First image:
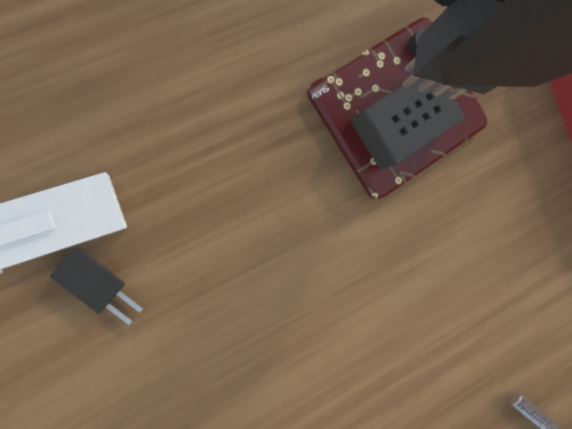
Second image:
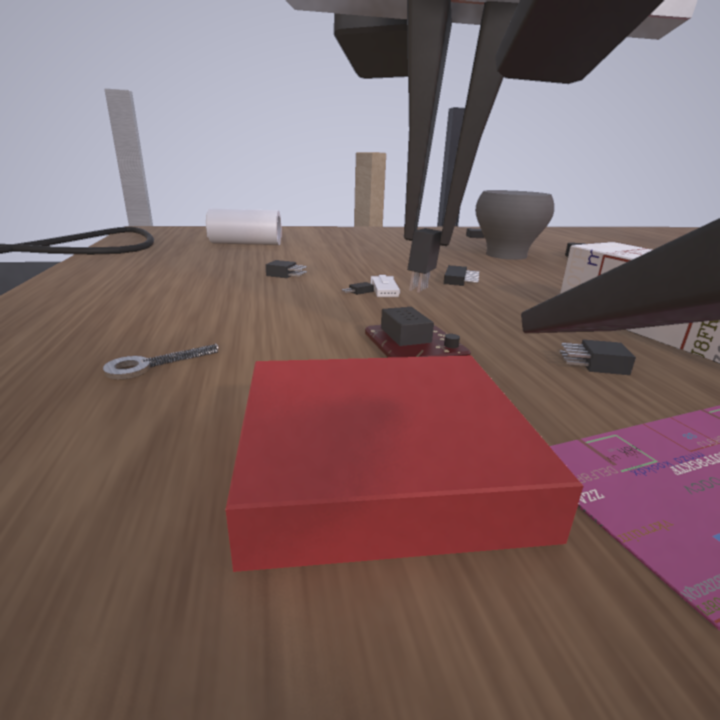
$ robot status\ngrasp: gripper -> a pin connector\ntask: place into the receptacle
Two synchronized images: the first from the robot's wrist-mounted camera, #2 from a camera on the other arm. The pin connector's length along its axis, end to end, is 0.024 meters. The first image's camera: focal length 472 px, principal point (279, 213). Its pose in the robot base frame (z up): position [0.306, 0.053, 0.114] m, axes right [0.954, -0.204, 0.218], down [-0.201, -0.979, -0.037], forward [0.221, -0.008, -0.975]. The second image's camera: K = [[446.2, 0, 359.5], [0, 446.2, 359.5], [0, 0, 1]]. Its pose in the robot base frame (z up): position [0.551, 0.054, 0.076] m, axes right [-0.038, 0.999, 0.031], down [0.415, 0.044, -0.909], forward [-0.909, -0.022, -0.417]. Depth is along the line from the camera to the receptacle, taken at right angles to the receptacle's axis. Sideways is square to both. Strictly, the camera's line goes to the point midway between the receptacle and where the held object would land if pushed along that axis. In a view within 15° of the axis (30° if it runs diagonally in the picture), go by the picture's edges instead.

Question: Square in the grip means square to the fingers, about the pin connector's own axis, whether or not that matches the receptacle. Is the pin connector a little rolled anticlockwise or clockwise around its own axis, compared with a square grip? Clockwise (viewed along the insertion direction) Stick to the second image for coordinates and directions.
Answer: Clockwise
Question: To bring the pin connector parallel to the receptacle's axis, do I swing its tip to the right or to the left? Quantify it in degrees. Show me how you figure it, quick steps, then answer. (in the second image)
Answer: Tip at (418, 288)
20 mm back along its center line: (426, 241)
If it were straight, that would be at (422, 241)
The difference has a component of 4.2 px to the right
At about 2.47 px/mm, that's 4.2 / 2.47 = 1.7 mm
Its rear end leans asin(1.7 / 20) = 5° that way, so its tip points to the left
Final answer: Right, 5°
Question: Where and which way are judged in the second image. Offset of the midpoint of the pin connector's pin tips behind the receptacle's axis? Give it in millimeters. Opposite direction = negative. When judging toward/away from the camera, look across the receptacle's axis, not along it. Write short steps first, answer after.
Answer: The second image: tip at (418, 288), receptacle at (407, 314)
The first image: tip at (429, 83), receptacle at (416, 113)
Let g be the gap along the axis, d the offset away from the second image's camera, and s the offset to the right in the second image
s ≈ 4.0 mm
In the second image it looks 11.3 mm out along the axis: 0.95 g + 0.32 d = 11.3
In the first image it looks 4.8 mm out along the axis: 0.53 g - 0.8 d + 0.29 s = 4.8
Solving: g = 11.0 mm, d = 2.7 mm
Final answer: 2.7
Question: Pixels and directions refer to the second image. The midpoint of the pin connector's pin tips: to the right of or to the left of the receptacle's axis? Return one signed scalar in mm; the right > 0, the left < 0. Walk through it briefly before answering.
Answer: Tip at (418, 288), receptacle at (407, 314)
Gap along the axis ≈ 11.1 mm
Pushed straight in, it lands at (416, 313)
Its miss has a component of 9.2 px to the right
Scale that way ≈ 2.32 px/mm
Offset = 9.2 / 2.32 = 4.0 mm
Final answer: 4.0
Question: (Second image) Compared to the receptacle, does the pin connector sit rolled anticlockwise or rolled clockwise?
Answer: Clockwise
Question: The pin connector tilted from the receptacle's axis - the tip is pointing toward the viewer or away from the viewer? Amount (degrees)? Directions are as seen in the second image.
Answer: Toward, 1°
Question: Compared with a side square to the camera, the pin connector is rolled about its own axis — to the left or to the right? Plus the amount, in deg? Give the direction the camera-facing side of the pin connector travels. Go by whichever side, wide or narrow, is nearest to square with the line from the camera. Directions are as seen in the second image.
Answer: Left, 16°
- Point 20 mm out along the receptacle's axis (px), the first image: (468, 88)
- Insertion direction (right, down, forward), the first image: [-0.22, 0.04, 0.98]
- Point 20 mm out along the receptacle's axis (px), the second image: (410, 268)
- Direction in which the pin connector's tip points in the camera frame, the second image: [-0.12, 0.91, 0.40]
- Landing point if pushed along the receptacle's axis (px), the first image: (404, 97)
